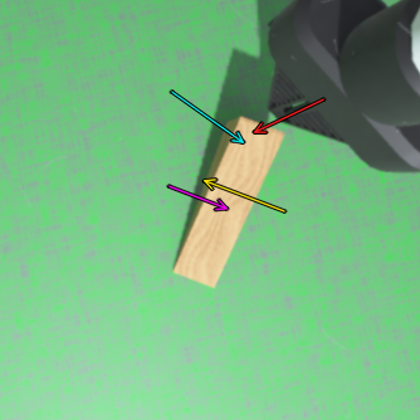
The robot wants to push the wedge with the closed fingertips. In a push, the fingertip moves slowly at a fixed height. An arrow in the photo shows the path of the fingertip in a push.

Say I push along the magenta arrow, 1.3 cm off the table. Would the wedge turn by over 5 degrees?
Yes
